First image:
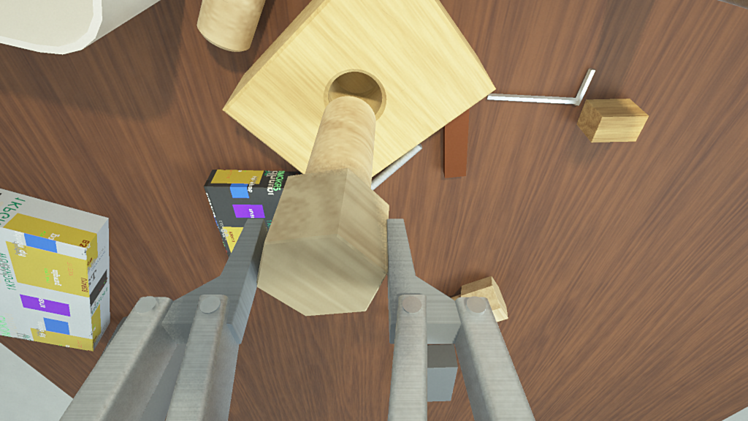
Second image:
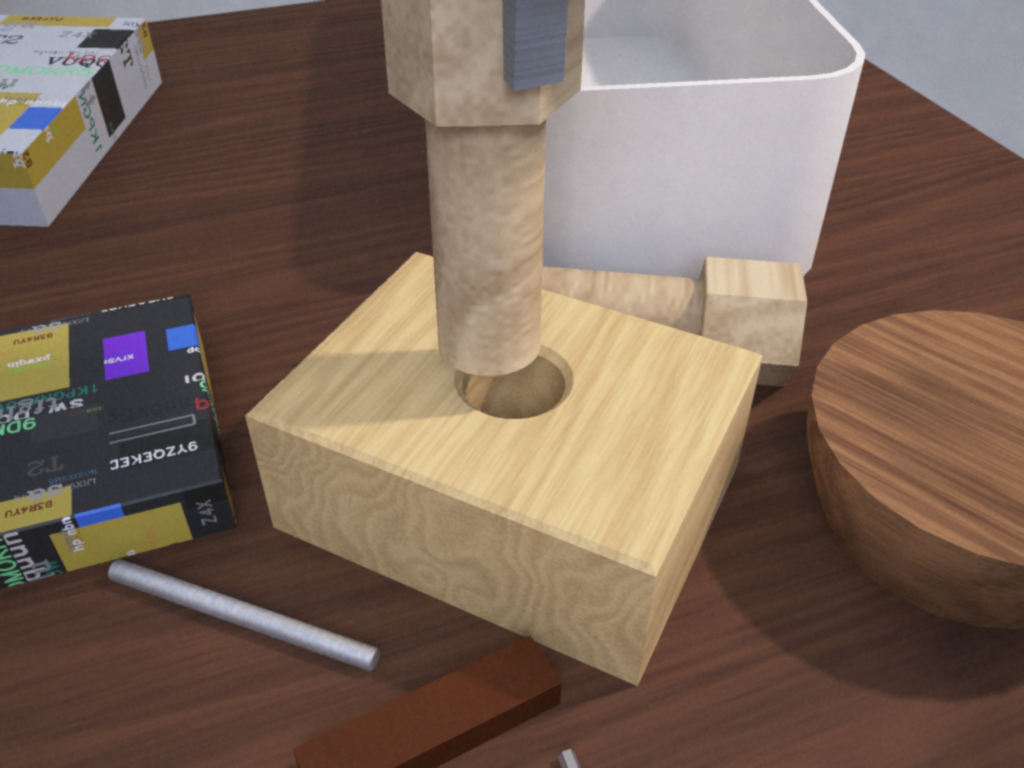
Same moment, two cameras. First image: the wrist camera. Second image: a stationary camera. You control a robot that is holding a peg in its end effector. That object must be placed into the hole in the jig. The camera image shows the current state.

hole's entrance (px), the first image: [355, 100]
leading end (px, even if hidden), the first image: [349, 119]
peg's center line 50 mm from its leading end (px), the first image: [337, 185]
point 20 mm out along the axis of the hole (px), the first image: [353, 121]
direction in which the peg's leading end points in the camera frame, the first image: [0.04, -0.66, 0.75]
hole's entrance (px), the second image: [513, 377]
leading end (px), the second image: [489, 350]
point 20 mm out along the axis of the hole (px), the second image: [514, 313]
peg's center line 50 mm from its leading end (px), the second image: [486, 158]
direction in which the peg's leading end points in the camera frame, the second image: [0.00, 0.78, 0.62]
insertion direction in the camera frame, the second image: [0.00, 0.75, 0.66]
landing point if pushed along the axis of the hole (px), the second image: [490, 377]
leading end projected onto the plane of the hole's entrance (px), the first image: [350, 110]
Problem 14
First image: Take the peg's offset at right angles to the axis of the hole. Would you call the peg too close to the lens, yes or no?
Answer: No
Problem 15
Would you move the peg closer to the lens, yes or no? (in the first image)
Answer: Yes
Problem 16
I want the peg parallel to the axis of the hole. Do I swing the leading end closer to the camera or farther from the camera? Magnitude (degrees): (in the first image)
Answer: closer, 1°
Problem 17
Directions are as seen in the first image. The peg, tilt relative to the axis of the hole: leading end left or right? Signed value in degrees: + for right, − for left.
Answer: 3
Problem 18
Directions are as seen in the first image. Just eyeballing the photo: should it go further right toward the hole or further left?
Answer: It should go further right.
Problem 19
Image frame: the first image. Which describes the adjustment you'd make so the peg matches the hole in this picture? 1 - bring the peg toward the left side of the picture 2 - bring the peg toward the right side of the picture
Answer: 2
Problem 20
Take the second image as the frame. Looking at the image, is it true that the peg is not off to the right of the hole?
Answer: Yes
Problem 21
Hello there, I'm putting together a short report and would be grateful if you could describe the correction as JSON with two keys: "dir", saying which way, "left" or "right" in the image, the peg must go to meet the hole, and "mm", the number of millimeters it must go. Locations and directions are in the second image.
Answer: {"dir": "right", "mm": 6}
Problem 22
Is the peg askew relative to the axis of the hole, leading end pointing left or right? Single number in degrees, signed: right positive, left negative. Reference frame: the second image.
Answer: 0
